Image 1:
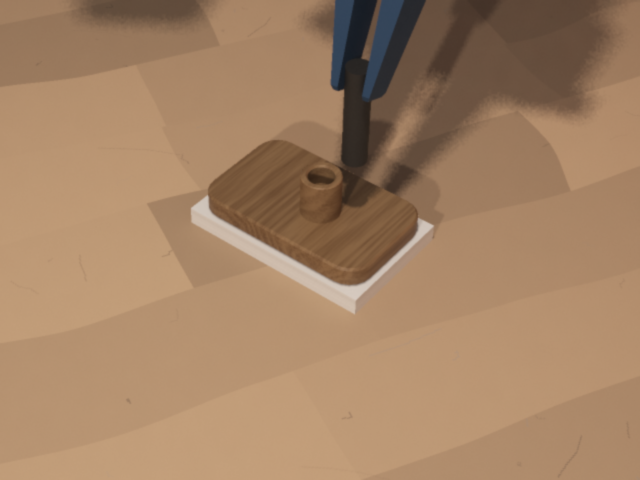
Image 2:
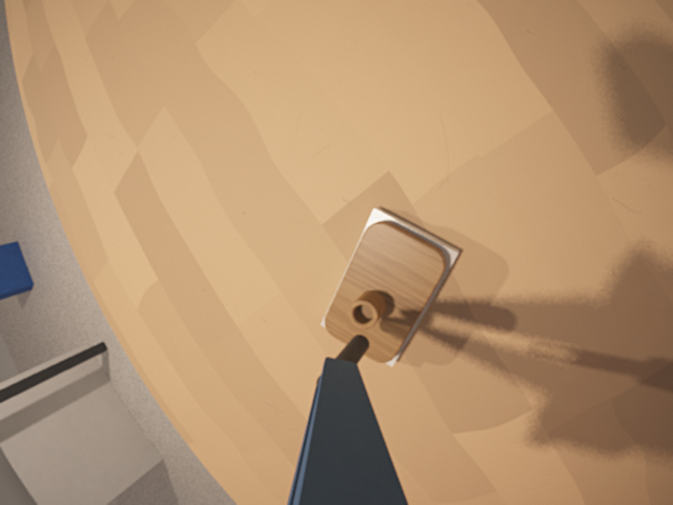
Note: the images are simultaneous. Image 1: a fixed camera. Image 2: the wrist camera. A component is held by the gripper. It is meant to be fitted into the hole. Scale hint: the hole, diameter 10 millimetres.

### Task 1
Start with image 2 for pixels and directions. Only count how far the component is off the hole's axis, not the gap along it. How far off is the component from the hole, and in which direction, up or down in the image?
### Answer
11.2 mm down
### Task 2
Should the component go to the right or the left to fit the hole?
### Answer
It should go to the left.
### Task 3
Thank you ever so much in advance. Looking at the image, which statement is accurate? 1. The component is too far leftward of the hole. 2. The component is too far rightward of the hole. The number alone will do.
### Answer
2
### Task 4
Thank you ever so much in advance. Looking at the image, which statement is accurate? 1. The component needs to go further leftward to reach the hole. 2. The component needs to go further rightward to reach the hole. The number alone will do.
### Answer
1
